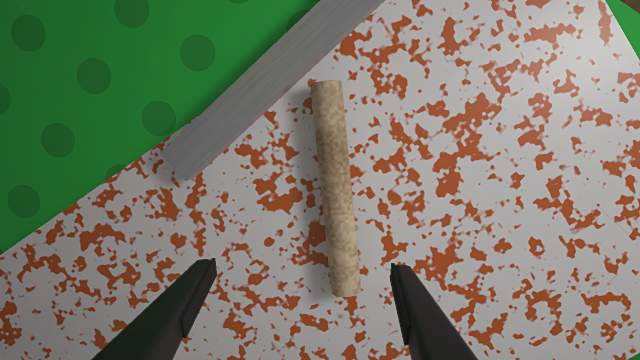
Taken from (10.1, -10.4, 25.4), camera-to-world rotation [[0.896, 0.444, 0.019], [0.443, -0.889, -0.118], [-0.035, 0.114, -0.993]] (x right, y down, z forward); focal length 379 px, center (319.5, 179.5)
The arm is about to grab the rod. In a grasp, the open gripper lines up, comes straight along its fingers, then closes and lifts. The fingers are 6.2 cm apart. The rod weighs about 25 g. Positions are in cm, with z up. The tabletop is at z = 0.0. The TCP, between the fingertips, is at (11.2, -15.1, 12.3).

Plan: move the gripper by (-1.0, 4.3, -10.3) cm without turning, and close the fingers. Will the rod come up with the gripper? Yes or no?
No

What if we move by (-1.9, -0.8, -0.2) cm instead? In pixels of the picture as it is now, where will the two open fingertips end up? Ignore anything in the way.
(161, 260) and (330, 265)

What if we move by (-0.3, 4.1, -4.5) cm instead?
(276, 155) and (410, 157)

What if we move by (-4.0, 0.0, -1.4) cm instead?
(135, 209) and (292, 212)

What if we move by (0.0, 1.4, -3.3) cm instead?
(252, 214) and (393, 217)

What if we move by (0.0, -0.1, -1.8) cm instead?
(229, 253) and (382, 257)

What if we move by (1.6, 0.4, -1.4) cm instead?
(267, 262) and (426, 266)
